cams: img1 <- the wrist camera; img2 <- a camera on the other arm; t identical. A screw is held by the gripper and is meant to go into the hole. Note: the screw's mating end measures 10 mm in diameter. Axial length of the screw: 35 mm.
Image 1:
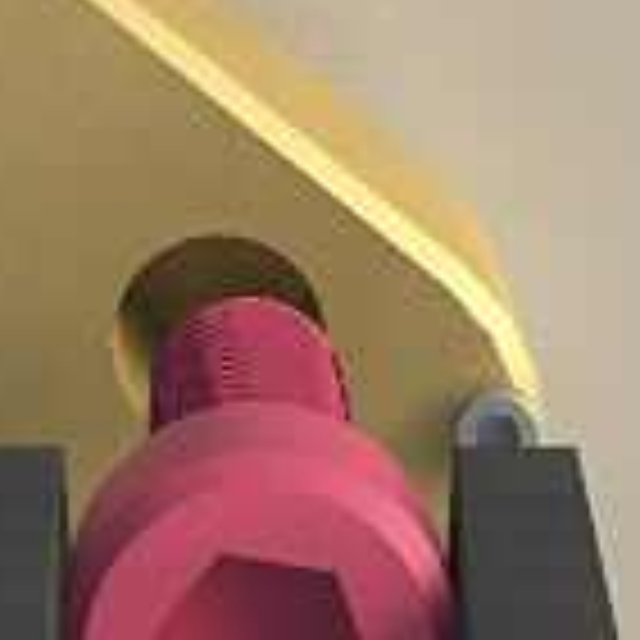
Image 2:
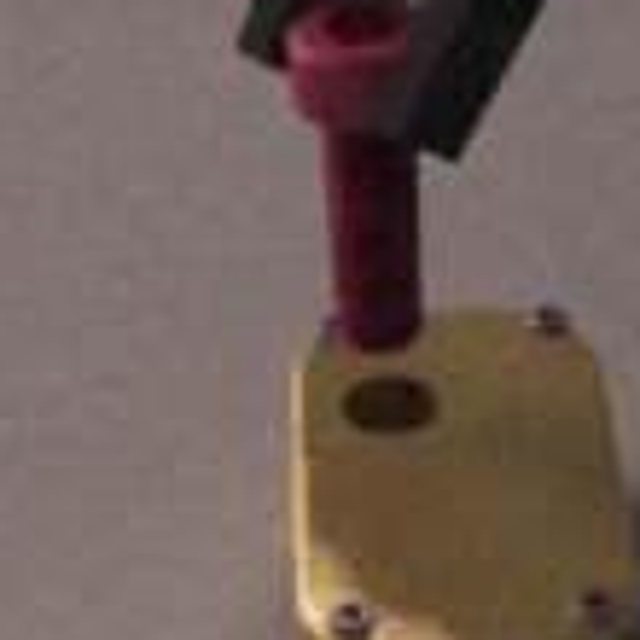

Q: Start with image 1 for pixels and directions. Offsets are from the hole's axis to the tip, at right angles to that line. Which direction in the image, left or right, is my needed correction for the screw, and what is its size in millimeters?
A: Left, 1.5 mm
